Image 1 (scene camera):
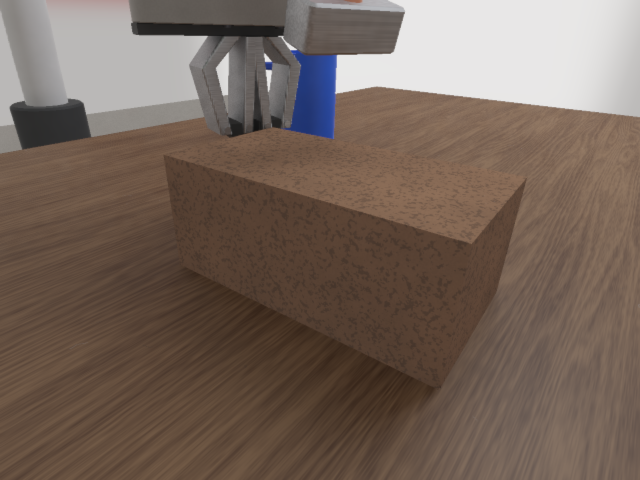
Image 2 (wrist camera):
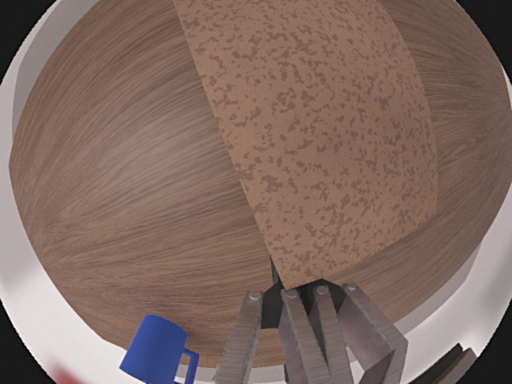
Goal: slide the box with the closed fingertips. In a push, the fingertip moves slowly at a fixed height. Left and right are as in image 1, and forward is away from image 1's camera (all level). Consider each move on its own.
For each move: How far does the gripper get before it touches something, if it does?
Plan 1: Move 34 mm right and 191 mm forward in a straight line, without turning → About 179 mm
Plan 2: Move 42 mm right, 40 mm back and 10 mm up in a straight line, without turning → About 1 mm
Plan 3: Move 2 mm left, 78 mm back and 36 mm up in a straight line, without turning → About 3 mm
